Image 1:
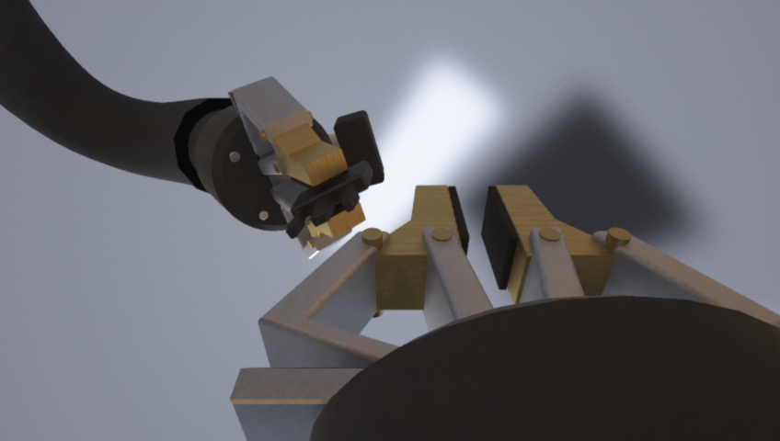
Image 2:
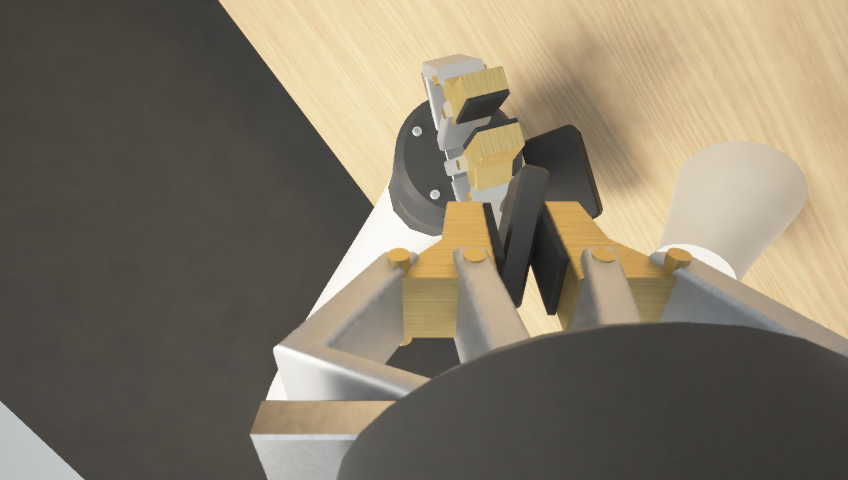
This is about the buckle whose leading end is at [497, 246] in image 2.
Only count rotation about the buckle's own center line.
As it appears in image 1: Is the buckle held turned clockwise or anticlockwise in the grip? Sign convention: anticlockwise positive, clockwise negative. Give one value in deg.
14
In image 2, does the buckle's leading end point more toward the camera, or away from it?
away
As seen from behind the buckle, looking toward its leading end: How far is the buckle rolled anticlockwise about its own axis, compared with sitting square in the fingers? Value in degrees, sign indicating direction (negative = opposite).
-14
